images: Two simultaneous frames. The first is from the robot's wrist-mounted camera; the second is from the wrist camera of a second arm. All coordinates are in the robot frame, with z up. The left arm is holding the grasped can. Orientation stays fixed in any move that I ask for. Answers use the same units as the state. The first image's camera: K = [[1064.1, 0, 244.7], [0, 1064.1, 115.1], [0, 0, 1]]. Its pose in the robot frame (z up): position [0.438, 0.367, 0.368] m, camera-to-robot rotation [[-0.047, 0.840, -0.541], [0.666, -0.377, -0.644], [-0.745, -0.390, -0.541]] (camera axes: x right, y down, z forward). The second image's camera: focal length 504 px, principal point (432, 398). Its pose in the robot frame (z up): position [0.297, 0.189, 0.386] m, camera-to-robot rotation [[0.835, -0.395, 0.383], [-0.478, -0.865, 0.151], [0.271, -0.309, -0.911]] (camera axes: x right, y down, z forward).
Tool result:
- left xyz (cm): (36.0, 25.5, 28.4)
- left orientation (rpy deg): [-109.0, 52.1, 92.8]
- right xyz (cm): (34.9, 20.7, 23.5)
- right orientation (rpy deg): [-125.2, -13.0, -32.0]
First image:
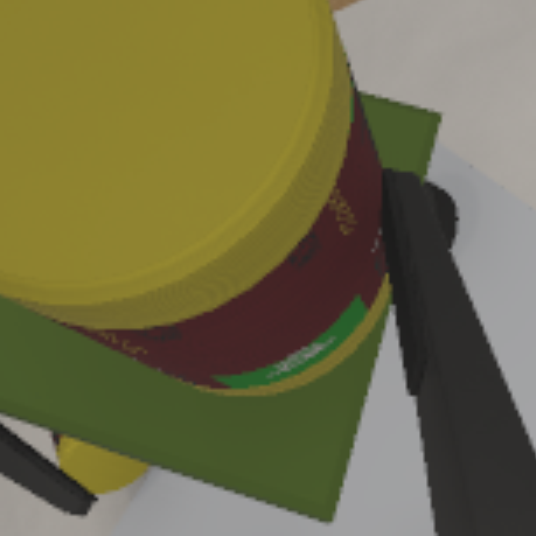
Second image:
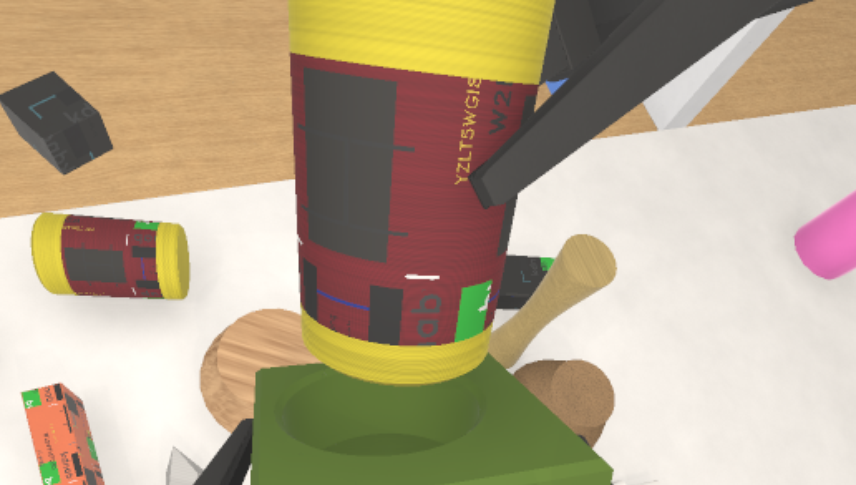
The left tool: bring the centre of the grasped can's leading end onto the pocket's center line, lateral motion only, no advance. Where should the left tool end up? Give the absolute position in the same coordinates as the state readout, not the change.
(35.2, 25.2, 28.9)

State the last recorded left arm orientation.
[-109.0, 52.1, 92.8]
